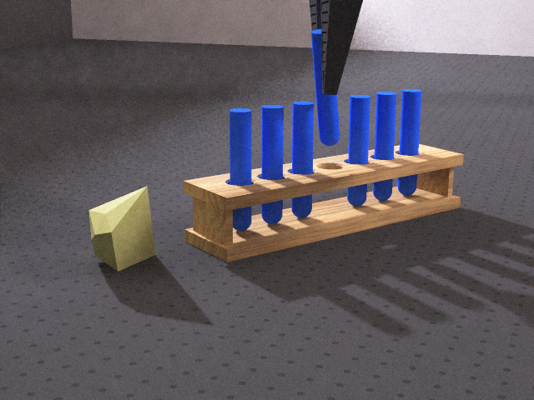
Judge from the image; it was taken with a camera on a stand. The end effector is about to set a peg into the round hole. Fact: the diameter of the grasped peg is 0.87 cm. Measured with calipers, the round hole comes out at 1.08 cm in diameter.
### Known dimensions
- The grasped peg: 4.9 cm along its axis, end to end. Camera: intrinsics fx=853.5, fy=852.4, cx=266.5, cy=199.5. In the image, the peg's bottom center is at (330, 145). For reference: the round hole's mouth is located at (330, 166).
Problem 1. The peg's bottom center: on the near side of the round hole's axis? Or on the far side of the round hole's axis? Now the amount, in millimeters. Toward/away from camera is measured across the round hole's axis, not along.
0.8 mm to the near side
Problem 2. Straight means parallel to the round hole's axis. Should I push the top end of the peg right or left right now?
Right
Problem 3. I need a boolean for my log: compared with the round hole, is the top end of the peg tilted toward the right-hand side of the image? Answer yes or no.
no
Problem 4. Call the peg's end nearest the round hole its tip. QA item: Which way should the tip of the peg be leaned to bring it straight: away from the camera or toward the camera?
The tip should be leaned 8° toward the camera.
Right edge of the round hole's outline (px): (343, 166)
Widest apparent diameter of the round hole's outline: 25 px
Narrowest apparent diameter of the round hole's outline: 6 px
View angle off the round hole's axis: 77 deg
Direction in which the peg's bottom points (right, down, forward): [0.10, 0.91, 0.40]
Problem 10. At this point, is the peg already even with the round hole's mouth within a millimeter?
No
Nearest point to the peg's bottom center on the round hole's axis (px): (331, 144)
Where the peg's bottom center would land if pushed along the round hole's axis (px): (329, 166)
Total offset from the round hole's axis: 0.9 mm
